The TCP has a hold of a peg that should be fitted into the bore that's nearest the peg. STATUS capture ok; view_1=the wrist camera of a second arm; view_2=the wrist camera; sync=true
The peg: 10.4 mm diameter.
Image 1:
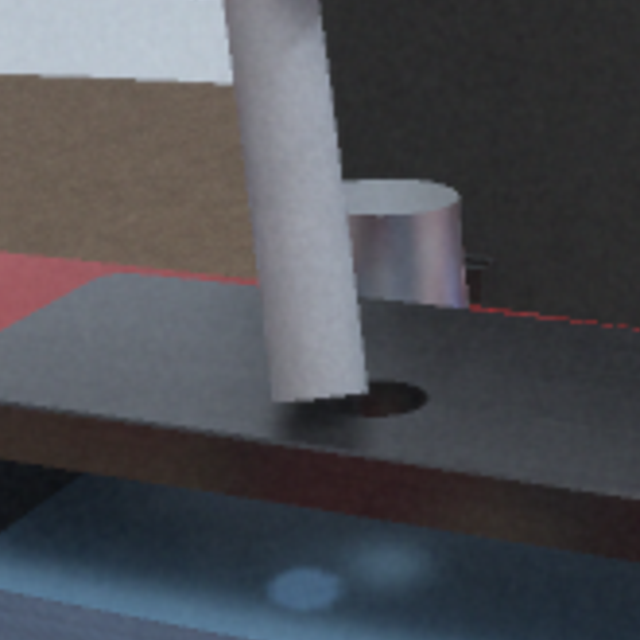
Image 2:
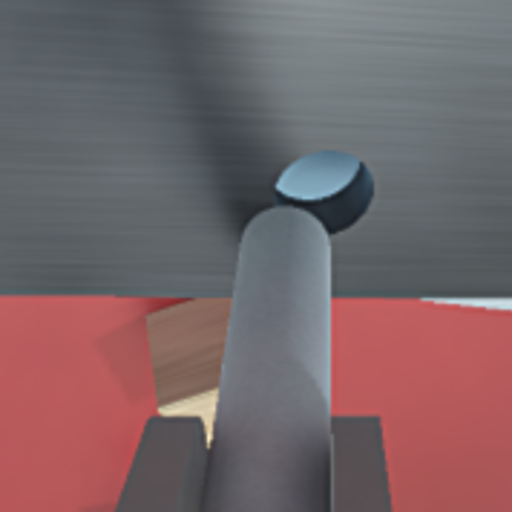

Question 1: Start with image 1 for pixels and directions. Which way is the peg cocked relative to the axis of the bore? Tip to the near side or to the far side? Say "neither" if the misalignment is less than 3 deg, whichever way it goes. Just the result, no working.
near side
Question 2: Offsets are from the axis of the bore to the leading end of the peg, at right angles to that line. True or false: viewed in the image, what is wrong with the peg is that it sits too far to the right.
False
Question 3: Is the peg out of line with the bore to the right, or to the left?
left
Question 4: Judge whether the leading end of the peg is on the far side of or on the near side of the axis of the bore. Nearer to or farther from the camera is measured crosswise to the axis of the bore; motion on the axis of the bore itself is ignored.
near side
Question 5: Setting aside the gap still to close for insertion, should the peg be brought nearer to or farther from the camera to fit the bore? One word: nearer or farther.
farther
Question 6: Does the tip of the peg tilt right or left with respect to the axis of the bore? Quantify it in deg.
right, 5.2 deg
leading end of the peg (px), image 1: [320, 396]
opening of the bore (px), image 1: [376, 398]
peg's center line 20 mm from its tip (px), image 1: [298, 212]
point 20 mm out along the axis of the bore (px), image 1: [372, 222]
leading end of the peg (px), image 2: [285, 250]
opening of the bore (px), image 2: [324, 194]
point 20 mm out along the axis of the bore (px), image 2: [358, 312]
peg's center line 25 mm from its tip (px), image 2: [278, 348]
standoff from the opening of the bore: 1.9 mm
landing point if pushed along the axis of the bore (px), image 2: [283, 240]
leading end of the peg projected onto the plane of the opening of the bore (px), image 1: [320, 413]
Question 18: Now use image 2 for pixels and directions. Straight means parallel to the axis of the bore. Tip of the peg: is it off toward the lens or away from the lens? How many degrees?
Away from the lens, 18.7°
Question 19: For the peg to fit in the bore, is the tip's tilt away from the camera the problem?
Yes
